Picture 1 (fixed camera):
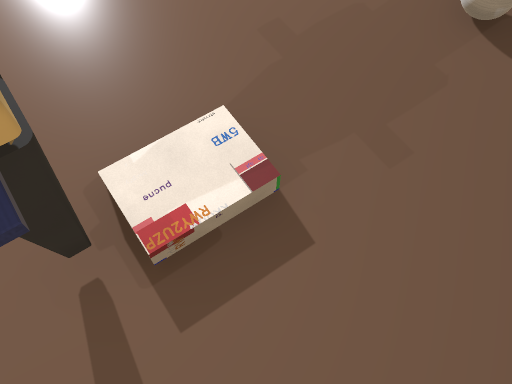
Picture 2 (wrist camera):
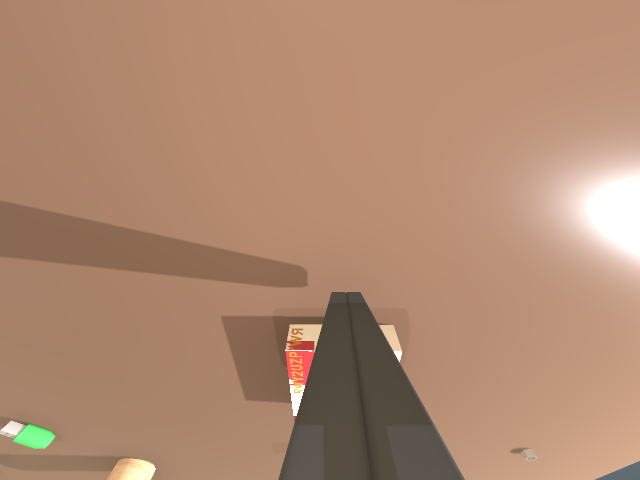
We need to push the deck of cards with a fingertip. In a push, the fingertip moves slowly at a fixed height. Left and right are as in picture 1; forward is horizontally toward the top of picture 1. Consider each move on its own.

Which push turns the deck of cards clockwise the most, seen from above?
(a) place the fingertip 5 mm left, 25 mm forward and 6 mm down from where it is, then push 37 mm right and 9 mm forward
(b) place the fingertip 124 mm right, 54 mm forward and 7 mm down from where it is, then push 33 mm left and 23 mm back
(b)

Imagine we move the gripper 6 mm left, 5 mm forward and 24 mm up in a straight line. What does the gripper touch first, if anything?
Nothing

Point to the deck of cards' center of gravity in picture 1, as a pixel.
[190, 180]

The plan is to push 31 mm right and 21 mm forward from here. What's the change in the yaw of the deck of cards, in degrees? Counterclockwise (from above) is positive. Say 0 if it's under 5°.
0

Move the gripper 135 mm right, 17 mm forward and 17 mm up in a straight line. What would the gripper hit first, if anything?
The deck of cards

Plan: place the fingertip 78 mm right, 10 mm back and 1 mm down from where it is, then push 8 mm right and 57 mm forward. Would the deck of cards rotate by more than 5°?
Yes.

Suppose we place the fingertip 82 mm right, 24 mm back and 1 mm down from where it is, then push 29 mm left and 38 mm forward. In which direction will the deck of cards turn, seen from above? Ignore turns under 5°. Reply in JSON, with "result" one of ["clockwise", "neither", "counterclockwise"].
{"result": "clockwise"}

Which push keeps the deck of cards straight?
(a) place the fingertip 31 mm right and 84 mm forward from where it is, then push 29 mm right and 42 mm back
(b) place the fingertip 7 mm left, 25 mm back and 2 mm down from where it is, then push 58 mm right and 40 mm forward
(a)

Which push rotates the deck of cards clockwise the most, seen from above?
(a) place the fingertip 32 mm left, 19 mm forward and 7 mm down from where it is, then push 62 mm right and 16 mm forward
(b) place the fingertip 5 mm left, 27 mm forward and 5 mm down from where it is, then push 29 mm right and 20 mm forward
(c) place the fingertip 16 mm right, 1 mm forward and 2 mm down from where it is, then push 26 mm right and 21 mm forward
(b)

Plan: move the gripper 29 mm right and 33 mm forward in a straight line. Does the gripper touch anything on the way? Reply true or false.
true

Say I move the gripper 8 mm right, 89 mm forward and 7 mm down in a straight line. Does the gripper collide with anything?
Yes

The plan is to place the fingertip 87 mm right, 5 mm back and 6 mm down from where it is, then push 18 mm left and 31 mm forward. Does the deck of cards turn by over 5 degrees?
No

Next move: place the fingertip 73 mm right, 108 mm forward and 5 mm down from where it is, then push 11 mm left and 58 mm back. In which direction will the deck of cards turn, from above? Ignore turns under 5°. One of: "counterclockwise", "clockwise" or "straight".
clockwise
